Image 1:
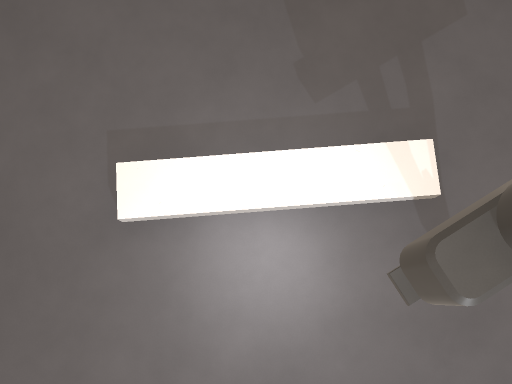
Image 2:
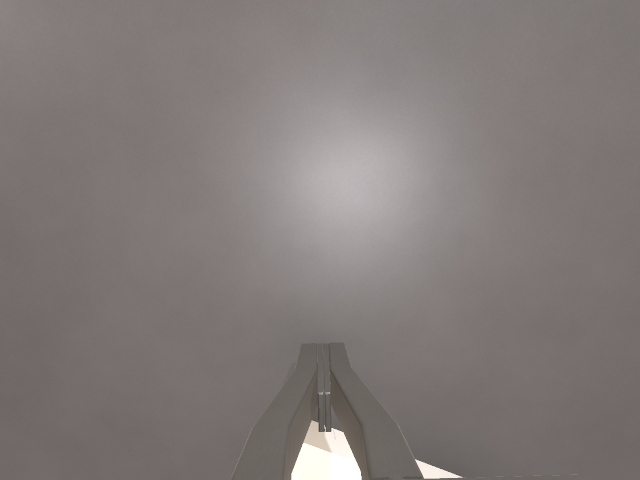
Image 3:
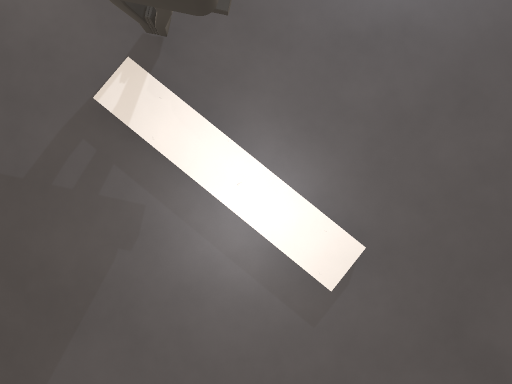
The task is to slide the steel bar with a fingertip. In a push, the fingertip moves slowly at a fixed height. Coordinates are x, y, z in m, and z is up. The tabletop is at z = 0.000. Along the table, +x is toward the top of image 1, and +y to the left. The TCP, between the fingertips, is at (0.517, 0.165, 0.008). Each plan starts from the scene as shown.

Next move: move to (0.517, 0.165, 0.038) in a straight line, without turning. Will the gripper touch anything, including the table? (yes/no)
no

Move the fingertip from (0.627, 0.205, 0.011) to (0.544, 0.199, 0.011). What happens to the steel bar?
It slides, and turns clockwise by about 25° (seen from above).

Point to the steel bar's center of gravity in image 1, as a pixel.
(276, 180)
